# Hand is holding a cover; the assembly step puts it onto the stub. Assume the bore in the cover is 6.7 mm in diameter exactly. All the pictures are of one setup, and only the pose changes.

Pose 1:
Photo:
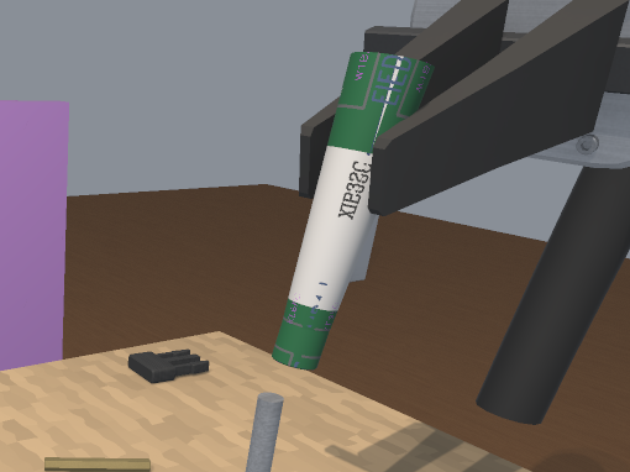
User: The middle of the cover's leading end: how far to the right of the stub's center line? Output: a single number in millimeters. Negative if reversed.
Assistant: 3.9
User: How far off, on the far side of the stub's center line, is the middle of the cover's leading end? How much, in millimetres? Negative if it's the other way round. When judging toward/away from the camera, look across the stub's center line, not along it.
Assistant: 6.0
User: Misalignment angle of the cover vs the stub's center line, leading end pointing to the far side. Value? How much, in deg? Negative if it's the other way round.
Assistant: -6
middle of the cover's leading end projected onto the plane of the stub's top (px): [288, 390]
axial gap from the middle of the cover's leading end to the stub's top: 7.6 mm

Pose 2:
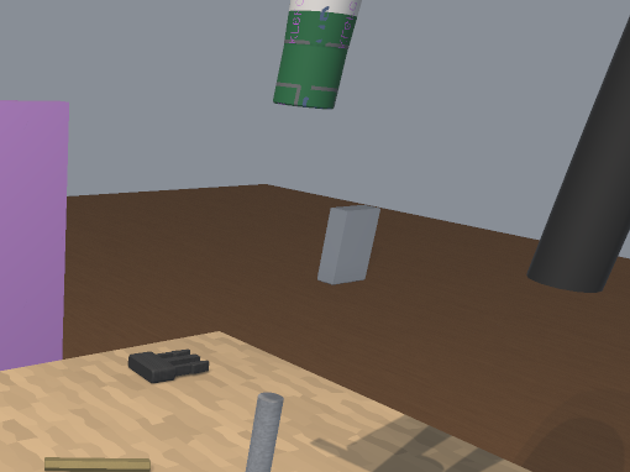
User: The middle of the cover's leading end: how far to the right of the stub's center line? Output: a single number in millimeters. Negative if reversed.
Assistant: -3.5
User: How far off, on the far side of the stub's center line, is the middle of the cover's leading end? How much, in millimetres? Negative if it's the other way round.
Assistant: -15.7
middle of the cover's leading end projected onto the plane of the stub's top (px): [251, 421]
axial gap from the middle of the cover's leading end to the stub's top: 65.5 mm

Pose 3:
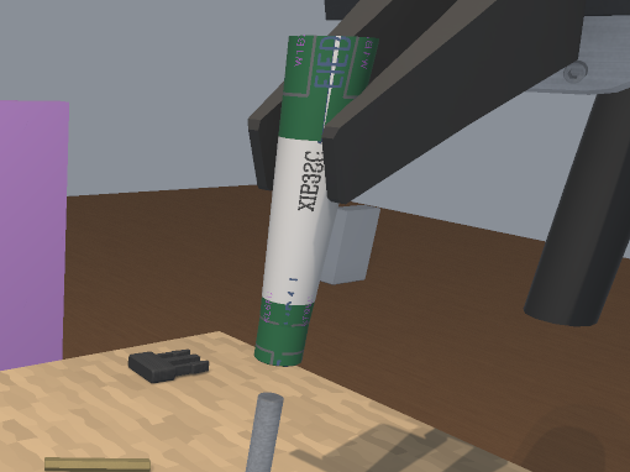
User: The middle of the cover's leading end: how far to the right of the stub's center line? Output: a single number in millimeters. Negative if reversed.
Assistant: 0.0
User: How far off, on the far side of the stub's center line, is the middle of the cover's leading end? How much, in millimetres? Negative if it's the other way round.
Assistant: 0.0
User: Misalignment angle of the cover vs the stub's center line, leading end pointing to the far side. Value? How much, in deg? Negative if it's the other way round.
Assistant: 0
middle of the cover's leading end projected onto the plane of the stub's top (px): [270, 397]
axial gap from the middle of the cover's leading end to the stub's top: 10.2 mm

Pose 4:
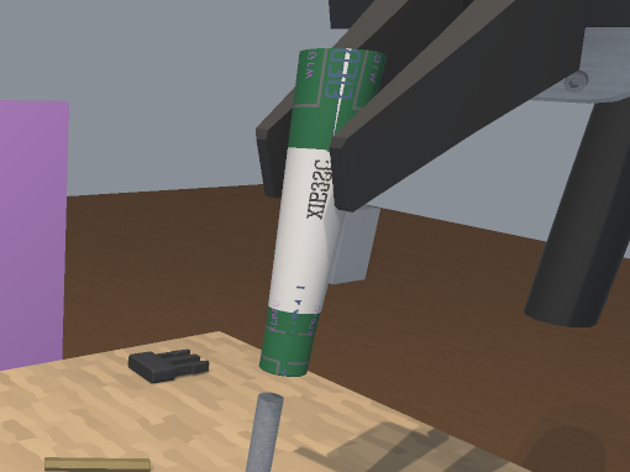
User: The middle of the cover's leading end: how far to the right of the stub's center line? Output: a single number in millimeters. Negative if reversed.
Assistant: 1.6
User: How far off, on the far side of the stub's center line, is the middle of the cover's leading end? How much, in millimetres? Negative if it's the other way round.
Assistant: -1.1
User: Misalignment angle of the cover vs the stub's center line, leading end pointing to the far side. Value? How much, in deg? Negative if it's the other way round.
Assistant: -6
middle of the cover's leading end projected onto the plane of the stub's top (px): [277, 400]
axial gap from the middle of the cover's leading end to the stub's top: 7.8 mm

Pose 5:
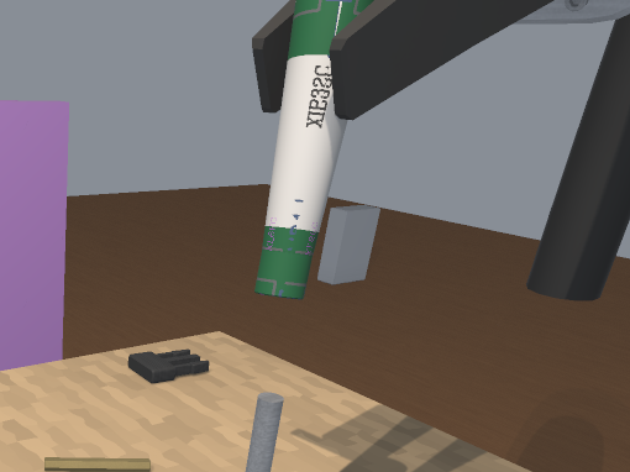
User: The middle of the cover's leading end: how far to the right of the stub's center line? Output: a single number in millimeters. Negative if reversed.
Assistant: -2.2
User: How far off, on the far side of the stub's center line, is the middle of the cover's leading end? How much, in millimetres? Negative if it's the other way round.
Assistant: 0.6
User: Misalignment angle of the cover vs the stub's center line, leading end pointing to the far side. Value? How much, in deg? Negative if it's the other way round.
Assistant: -12
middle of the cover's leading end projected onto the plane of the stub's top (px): [262, 395]
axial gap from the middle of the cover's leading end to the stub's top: 25.0 mm

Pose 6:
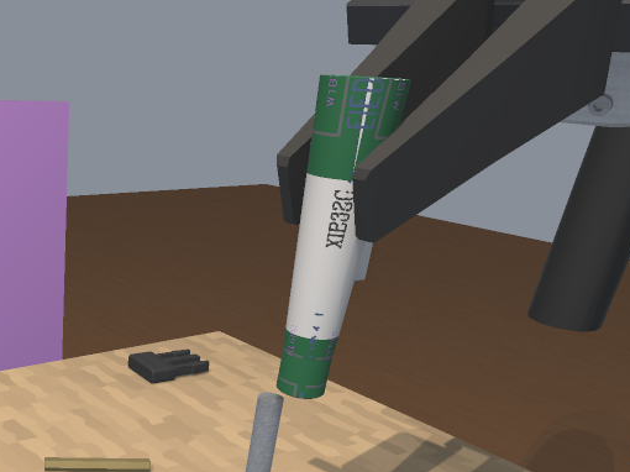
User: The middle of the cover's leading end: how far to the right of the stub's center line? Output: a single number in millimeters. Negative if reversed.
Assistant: 6.4
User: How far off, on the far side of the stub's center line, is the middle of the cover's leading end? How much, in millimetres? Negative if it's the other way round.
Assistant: -0.9
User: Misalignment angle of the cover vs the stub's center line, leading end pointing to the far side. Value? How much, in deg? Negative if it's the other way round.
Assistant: 1
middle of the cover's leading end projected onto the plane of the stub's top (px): [297, 402]
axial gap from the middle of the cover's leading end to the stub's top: 3.5 mm

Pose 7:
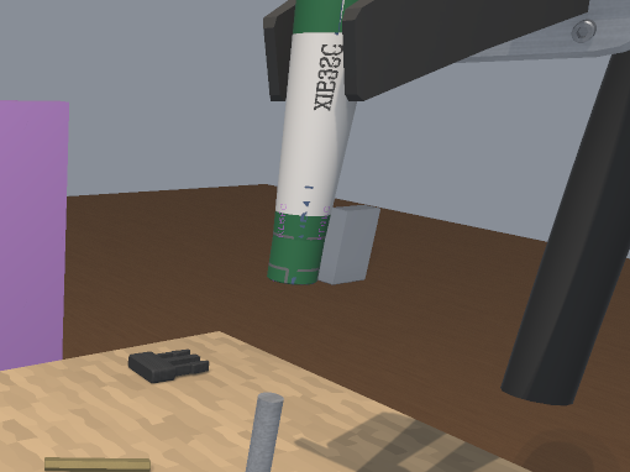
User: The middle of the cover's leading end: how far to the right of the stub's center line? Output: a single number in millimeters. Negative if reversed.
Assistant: 0.1
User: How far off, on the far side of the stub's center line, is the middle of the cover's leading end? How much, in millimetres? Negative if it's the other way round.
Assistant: 1.5
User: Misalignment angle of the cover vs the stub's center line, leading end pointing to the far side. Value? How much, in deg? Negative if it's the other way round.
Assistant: -2
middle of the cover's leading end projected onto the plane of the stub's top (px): [271, 395]
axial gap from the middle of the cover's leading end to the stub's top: 28.9 mm

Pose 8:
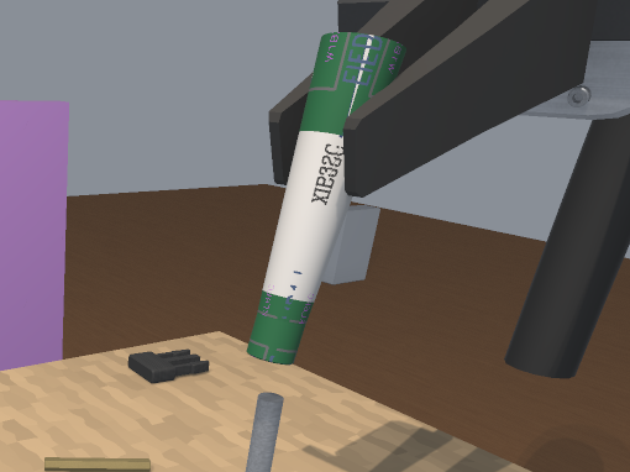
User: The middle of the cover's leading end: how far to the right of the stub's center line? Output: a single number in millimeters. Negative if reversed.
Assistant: -1.8
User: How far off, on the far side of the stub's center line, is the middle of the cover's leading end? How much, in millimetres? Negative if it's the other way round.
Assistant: -2.6
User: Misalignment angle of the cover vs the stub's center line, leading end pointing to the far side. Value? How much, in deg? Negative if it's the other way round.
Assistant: -10
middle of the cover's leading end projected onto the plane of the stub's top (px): [262, 400]
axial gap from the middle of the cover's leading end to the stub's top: 10.9 mm
